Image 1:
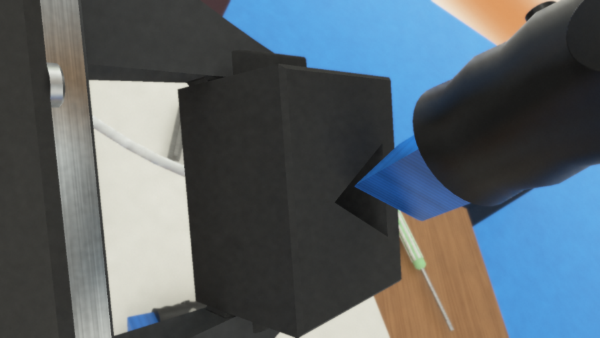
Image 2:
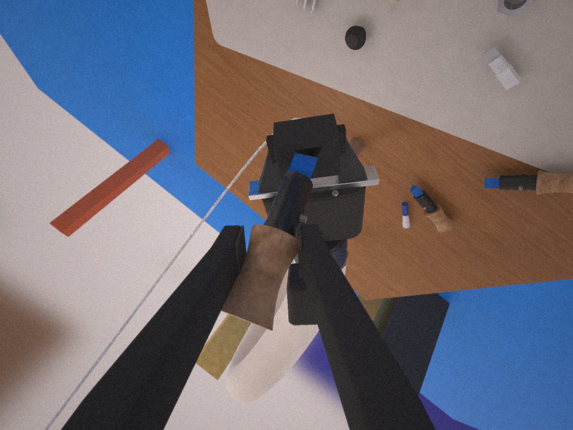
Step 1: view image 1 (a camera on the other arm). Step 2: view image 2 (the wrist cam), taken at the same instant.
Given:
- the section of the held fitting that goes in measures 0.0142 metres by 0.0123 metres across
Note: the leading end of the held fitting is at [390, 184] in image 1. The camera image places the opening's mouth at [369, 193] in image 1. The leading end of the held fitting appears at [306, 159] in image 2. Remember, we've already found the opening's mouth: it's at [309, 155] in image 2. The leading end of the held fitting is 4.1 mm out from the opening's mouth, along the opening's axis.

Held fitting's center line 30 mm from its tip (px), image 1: [561, 95]
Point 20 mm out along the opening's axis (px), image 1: [486, 198]
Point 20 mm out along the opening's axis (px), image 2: [311, 176]
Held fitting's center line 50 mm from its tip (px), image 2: [278, 232]
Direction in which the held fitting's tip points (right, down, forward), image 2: [0.34, -0.85, 0.40]
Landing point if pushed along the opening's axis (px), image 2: [306, 155]
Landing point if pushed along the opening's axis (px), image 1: [369, 183]

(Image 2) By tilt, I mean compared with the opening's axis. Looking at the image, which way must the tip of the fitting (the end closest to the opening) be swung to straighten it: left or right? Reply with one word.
left

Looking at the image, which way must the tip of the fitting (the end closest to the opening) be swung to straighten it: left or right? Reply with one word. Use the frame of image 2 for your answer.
left

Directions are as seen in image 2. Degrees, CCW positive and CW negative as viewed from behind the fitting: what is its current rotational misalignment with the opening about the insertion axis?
-6°

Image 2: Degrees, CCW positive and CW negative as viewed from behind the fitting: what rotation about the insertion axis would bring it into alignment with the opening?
6°

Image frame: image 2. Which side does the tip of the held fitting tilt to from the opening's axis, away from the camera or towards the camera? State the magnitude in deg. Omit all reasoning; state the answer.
Towards, 15°

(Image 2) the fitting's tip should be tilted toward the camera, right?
no

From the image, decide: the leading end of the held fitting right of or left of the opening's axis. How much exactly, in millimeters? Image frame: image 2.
Left, 2 mm

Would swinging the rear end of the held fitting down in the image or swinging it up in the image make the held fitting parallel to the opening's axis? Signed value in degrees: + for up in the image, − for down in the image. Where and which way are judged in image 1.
-20

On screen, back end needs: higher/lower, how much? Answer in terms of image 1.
Lower, 20°
